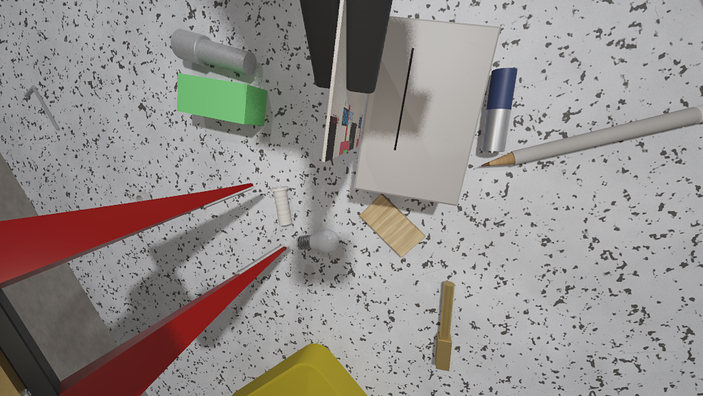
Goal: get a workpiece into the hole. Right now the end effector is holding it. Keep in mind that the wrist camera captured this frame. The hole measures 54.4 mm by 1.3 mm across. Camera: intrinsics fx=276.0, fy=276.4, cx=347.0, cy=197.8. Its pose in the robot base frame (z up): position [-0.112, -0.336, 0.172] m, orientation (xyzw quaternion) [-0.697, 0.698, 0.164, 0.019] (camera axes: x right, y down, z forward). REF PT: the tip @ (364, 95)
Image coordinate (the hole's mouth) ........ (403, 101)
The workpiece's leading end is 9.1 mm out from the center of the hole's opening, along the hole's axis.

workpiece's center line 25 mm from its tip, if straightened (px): (360, 87)
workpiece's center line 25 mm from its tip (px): (360, 88)
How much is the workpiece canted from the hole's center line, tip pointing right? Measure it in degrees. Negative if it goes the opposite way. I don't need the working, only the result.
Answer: 0
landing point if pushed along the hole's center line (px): (366, 97)
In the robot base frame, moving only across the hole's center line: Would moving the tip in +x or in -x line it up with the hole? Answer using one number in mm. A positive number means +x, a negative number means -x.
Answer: -3.1
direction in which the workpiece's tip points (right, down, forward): [0.14, -0.23, 0.96]
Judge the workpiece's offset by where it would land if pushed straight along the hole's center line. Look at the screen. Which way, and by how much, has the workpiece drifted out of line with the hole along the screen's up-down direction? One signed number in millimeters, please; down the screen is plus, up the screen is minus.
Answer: -2.4 mm
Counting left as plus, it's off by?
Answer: 20.9 mm
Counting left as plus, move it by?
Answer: -20.9 mm
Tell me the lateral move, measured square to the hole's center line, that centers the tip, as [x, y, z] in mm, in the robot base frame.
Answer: [-3.1, -20.7, -2.5]
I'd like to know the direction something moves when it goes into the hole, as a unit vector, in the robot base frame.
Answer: [0.02, 0.12, -0.99]
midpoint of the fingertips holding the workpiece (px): (347, 78)
